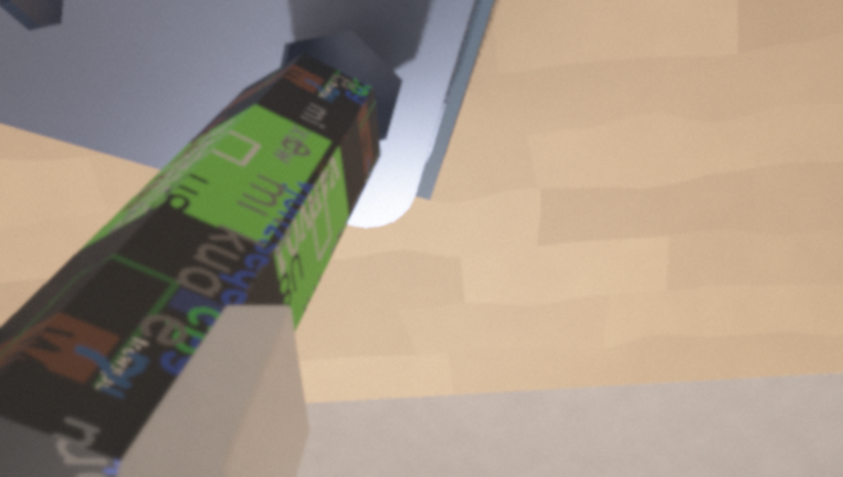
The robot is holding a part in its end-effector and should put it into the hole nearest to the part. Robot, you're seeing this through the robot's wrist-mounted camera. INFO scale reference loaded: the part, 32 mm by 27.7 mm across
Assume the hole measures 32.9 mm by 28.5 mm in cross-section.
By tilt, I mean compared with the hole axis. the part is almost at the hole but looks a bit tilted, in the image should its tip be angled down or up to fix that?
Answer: its tip should be angled down.
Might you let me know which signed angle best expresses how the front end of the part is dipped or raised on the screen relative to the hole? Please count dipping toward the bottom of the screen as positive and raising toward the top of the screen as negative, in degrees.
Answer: -2°
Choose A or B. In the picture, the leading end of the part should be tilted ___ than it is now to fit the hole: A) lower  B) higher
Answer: A
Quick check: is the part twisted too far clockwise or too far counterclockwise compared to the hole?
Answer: counterclockwise
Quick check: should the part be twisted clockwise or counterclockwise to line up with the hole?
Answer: clockwise
